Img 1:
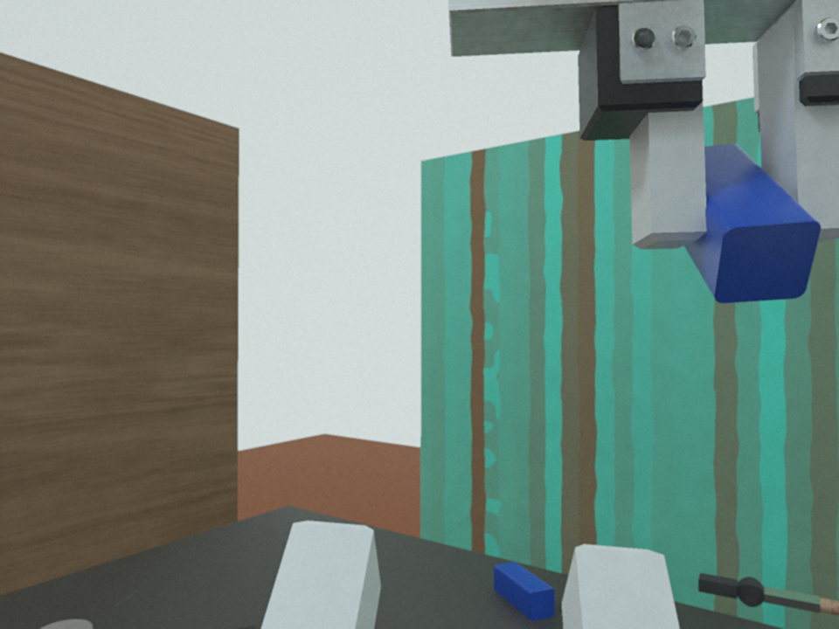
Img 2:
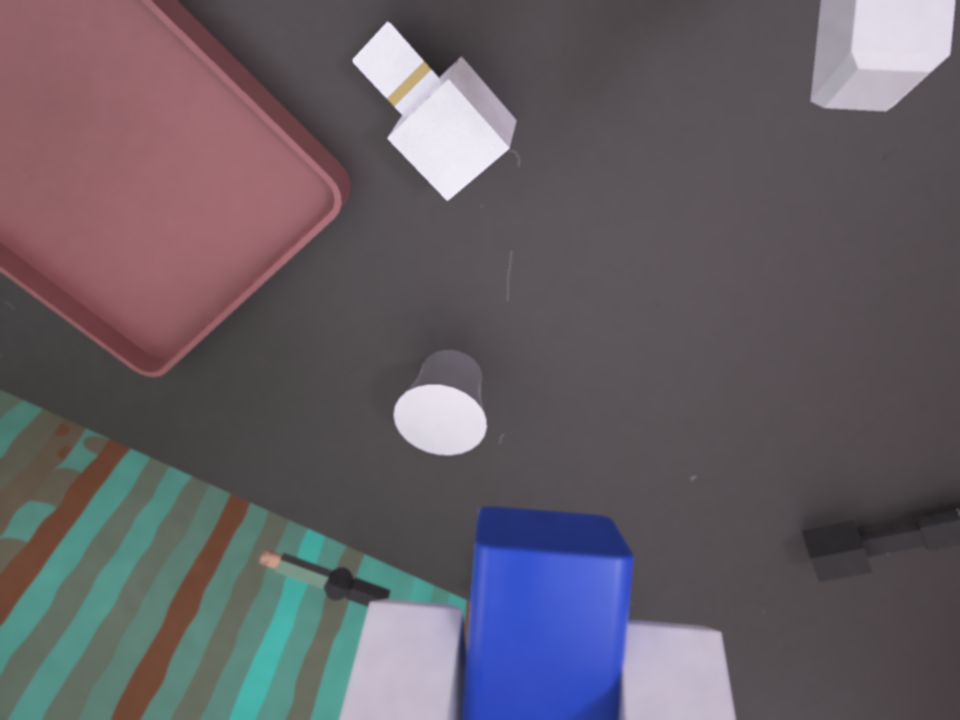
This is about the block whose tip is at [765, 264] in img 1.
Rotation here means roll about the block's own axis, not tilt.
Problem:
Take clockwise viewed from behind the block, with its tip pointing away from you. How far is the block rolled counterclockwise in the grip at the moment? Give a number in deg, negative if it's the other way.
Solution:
-5
